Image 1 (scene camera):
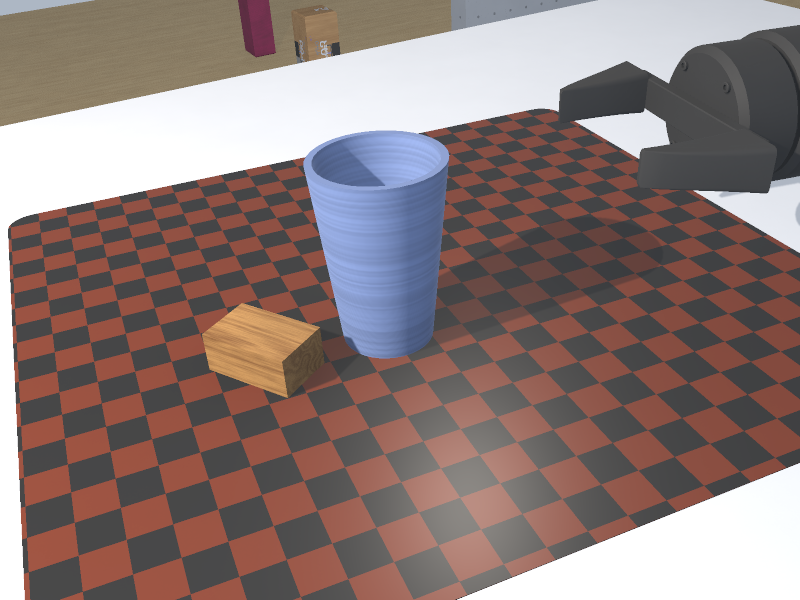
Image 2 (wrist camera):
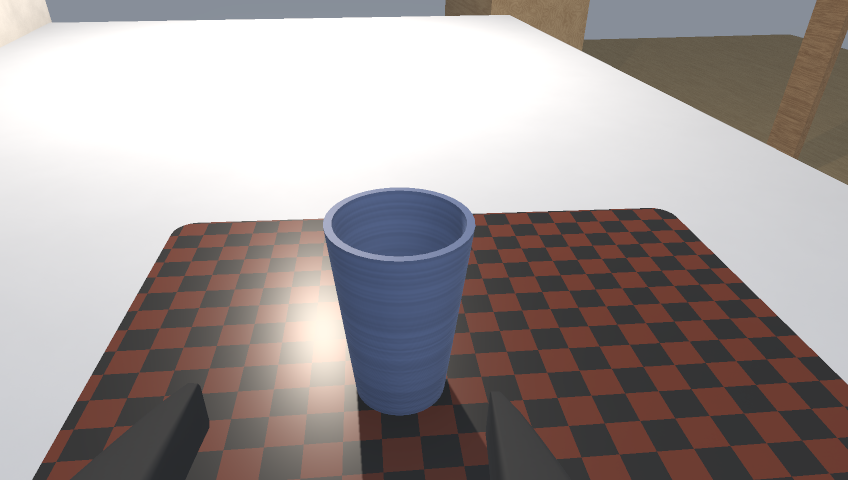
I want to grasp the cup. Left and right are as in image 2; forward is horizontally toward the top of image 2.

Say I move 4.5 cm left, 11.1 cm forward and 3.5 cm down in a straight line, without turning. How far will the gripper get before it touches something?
About 8.3 cm
